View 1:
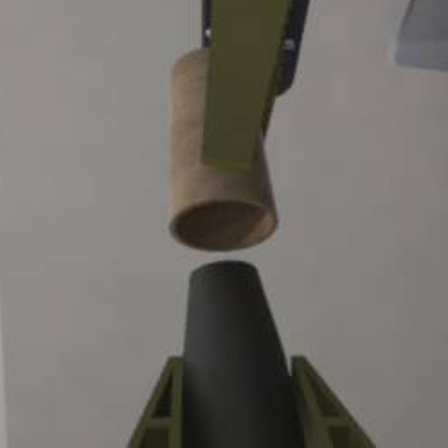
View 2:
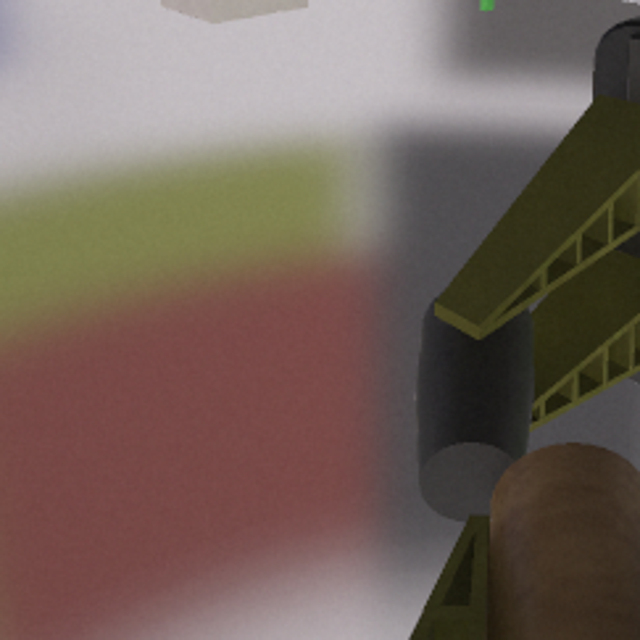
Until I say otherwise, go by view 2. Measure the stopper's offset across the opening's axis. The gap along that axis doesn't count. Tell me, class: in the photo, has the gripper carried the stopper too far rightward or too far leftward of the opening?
It has carried it too far leftward.
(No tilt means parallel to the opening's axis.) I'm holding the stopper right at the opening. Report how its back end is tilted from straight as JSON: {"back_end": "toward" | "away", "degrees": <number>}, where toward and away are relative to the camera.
{"back_end": "toward", "degrees": 2}
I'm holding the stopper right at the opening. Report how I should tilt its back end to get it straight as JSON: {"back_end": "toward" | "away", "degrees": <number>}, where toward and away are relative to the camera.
{"back_end": "away", "degrees": 2}
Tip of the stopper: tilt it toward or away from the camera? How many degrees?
Toward, 2°
